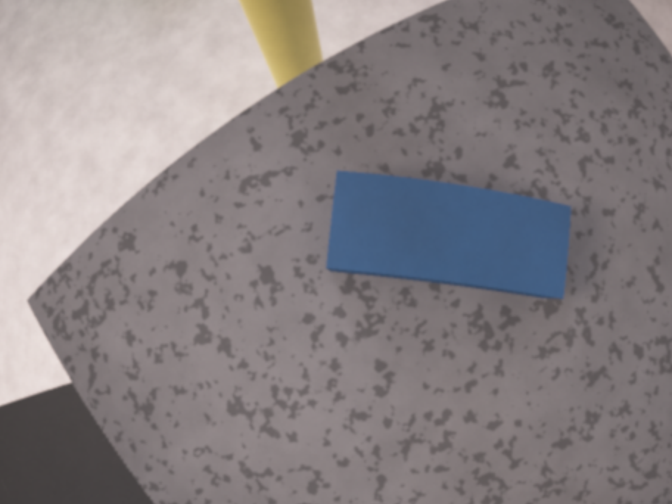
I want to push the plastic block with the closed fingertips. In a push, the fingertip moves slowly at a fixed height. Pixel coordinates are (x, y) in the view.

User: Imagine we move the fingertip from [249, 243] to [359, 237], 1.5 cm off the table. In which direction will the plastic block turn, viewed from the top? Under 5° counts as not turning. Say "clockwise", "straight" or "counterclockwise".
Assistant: straight
